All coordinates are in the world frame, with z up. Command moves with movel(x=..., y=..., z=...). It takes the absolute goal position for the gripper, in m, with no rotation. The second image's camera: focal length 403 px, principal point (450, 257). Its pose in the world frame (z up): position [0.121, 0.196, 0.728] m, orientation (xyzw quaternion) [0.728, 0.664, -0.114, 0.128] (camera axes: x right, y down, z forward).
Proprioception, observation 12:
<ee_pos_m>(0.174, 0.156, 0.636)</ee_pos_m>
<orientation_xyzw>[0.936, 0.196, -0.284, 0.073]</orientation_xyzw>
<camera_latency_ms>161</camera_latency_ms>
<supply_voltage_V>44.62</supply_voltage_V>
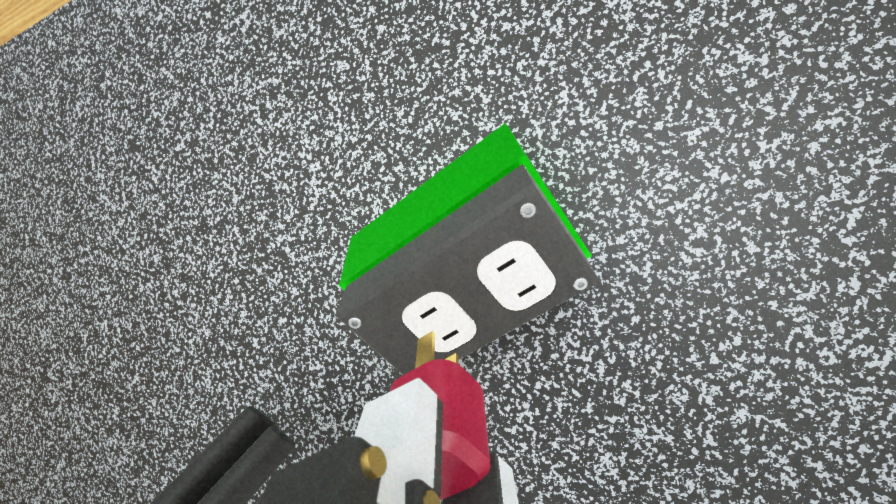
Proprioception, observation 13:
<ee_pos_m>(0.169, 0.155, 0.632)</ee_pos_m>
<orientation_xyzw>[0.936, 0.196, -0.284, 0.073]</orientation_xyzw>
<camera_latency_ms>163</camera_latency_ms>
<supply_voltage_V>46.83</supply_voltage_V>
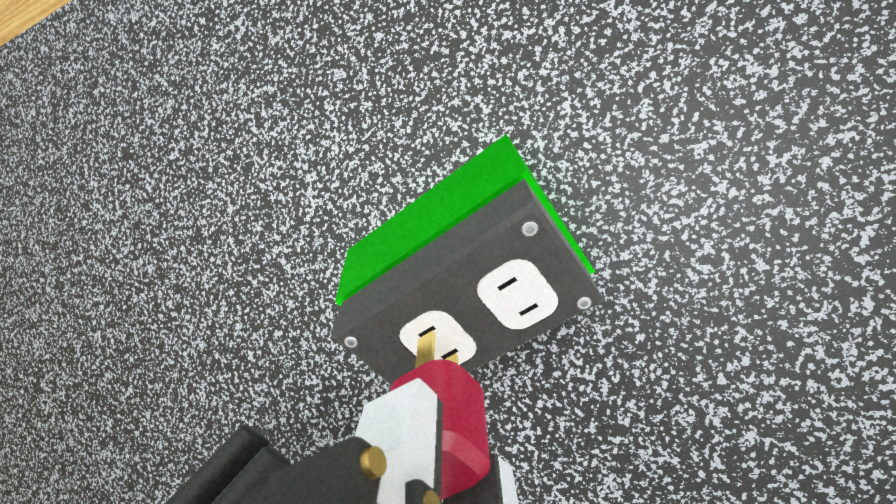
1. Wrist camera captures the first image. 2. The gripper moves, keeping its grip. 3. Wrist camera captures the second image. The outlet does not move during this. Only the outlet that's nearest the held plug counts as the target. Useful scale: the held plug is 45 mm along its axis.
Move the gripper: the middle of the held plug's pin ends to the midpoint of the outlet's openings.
movel(x=0.168, y=0.154, z=0.630)
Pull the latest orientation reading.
[0.936, 0.196, -0.284, 0.073]
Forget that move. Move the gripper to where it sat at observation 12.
movel(x=0.174, y=0.156, z=0.636)
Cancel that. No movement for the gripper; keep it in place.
movel(x=0.169, y=0.155, z=0.632)
